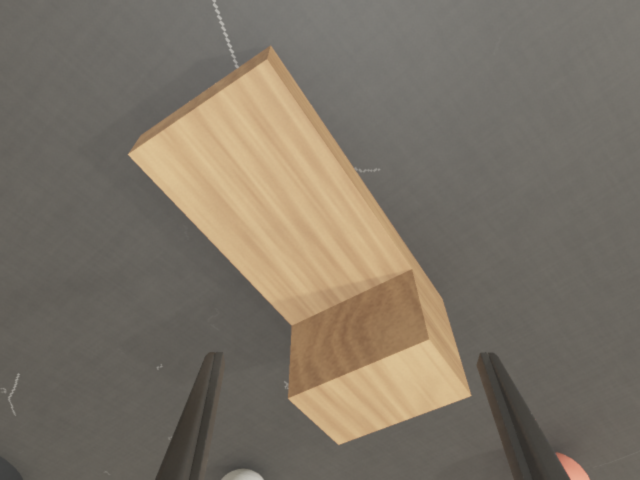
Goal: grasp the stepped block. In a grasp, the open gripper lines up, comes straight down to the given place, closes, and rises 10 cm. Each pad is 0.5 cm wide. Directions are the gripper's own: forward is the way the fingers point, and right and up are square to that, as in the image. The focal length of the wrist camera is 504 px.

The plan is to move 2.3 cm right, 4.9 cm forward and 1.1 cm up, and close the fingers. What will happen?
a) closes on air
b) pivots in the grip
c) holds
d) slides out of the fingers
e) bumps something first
a
